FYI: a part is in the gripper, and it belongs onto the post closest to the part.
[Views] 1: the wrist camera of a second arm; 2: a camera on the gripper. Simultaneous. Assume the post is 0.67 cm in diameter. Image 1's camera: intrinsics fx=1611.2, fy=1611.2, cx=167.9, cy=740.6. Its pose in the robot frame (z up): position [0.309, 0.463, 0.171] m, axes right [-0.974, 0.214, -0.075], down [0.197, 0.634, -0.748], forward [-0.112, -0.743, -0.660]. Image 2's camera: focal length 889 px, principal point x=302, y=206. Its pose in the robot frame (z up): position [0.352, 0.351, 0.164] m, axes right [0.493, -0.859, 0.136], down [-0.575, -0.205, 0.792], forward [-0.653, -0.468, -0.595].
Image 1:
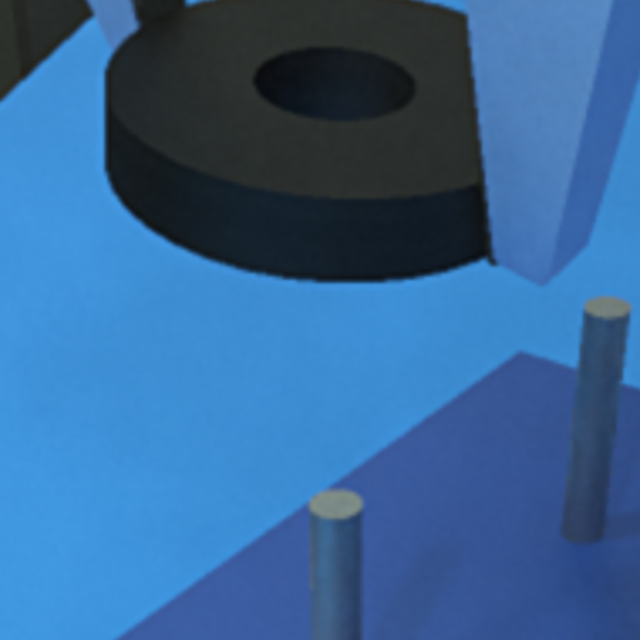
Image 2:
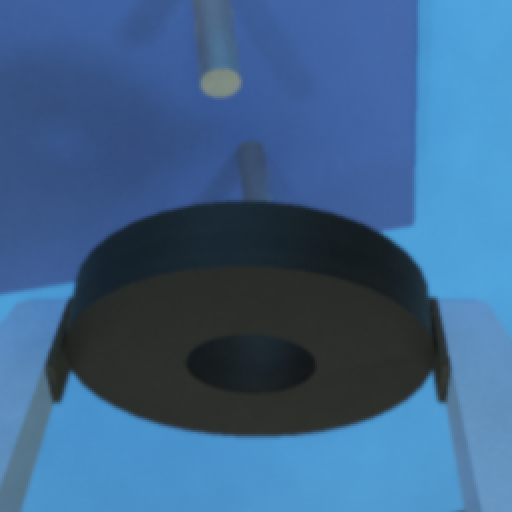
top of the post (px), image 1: x=335, y=504
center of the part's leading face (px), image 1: x=326, y=165
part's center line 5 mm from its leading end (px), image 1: x=330, y=121
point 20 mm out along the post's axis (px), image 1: x=334, y=361
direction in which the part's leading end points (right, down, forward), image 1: [-0.02, 0.68, 0.73]
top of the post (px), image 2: x=221, y=83
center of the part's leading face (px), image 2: x=253, y=305
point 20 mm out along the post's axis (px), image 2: x=231, y=175
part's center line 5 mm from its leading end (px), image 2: x=252, y=337
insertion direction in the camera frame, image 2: [-0.14, -0.79, 0.60]
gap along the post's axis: 0.0432 m
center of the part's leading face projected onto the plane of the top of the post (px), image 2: x=227, y=82
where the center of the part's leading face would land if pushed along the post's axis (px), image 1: x=330, y=500
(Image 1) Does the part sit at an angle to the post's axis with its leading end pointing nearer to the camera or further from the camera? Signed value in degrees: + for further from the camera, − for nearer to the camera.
5
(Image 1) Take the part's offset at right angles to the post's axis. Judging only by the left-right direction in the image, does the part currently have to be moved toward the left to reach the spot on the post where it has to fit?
No
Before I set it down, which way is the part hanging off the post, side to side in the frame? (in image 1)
Left
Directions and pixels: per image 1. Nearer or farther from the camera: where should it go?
nearer
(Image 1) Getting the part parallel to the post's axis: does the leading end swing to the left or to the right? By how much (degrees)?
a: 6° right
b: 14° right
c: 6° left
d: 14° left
a
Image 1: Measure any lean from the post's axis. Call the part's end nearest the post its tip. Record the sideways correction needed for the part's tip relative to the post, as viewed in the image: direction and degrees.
Right, 6°
